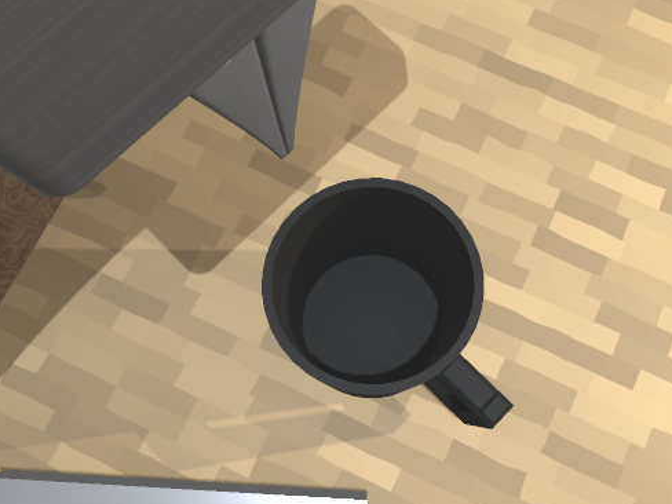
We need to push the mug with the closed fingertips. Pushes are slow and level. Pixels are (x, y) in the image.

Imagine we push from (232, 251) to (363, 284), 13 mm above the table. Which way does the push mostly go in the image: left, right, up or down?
right

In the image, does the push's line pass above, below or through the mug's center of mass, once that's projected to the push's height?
Above it

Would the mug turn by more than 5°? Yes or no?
Yes
